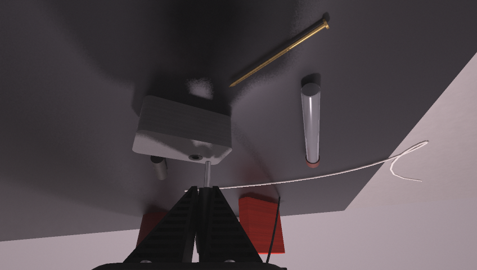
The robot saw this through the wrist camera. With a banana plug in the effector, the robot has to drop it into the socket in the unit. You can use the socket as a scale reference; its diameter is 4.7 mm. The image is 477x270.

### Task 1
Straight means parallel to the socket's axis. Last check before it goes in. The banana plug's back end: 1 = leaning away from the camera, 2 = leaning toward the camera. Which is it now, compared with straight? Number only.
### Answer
1
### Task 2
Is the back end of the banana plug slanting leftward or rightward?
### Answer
It slants leftward.
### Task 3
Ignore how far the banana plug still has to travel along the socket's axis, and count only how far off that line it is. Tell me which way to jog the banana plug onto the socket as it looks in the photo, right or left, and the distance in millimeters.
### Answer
Left, 8.6 millimeters
